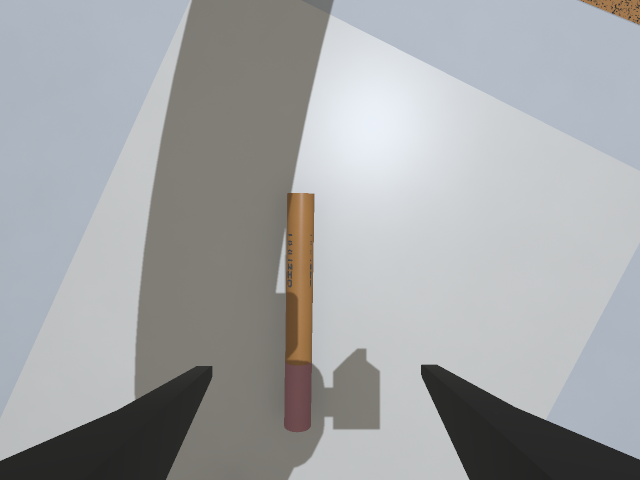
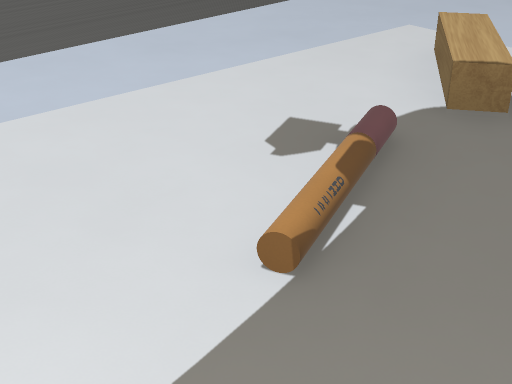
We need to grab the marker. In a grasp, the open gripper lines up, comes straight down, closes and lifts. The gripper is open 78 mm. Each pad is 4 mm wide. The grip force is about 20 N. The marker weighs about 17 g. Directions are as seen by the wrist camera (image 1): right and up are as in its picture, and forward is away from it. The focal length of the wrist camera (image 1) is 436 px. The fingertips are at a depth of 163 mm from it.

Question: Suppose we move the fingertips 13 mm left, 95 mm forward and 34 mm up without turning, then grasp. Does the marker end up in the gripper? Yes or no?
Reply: Yes
